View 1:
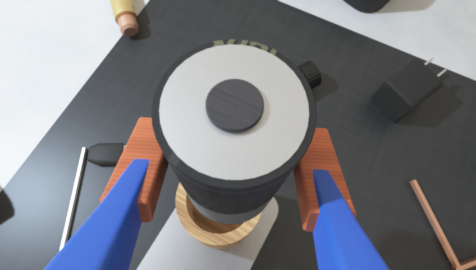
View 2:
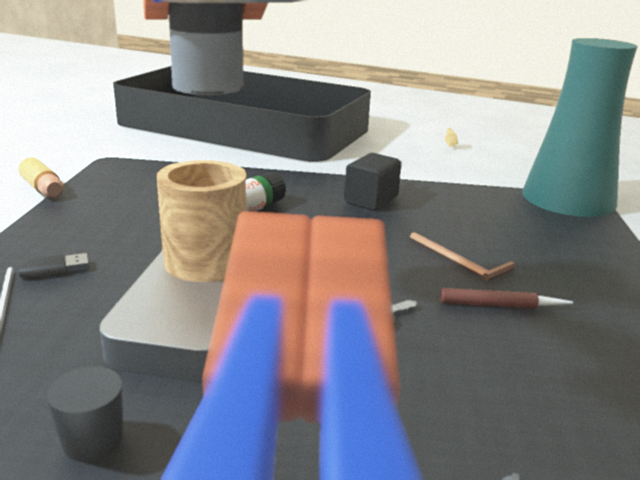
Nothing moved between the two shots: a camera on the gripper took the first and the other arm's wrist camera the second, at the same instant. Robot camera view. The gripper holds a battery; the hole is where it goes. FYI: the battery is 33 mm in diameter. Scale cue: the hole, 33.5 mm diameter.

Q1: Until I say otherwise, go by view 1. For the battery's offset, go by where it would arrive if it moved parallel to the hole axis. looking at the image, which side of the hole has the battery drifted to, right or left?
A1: right
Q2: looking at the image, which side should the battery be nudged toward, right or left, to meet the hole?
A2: left
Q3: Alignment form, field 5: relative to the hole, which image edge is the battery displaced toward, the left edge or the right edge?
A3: Right edge
